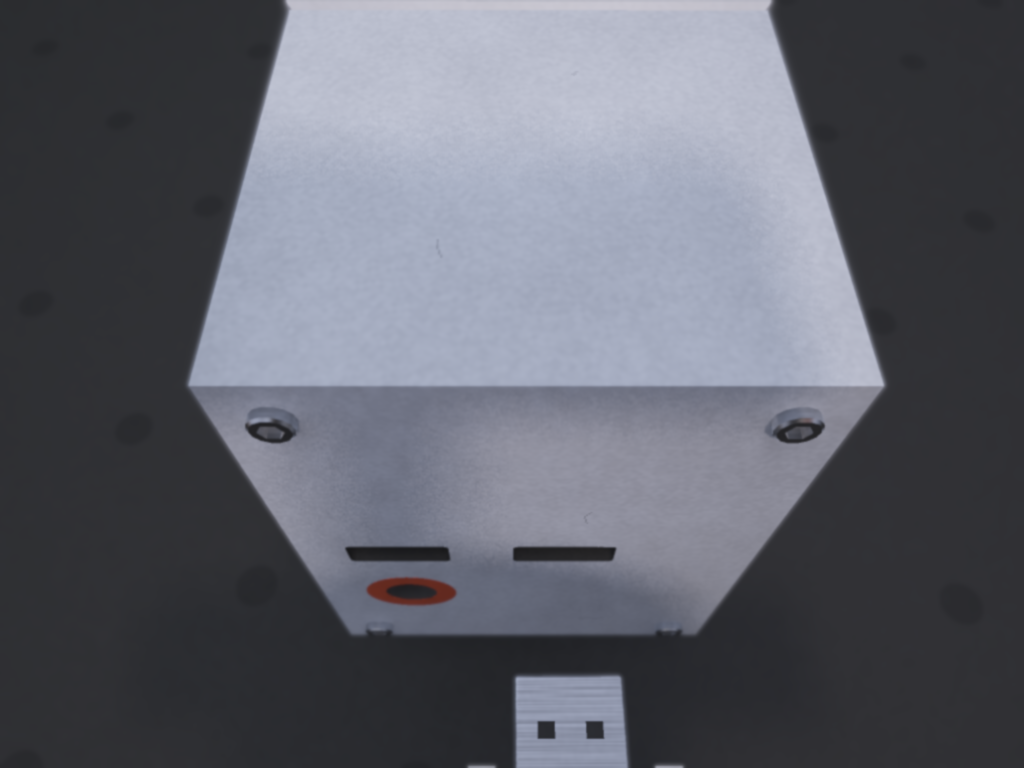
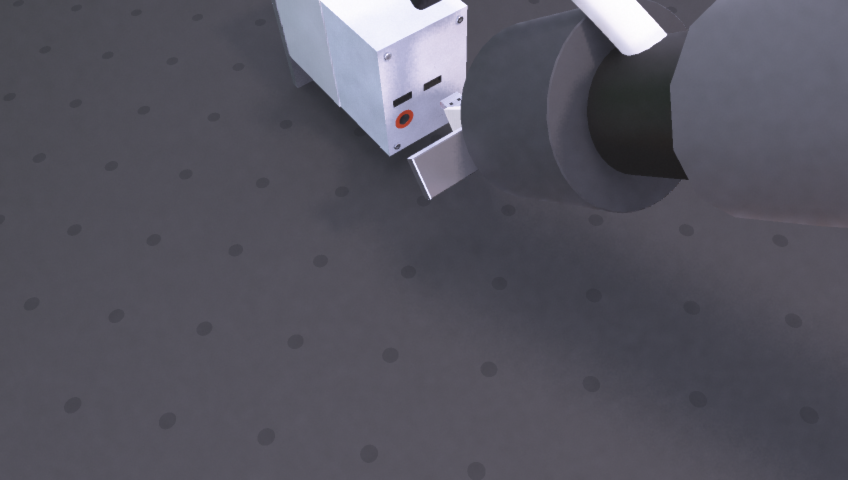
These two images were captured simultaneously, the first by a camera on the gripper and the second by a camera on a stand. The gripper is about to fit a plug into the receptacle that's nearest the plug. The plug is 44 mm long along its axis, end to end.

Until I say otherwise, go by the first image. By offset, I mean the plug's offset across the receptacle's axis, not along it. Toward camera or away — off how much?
1.2 mm away from the camera.

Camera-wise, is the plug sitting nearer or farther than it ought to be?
farther

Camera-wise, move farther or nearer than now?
Nearer
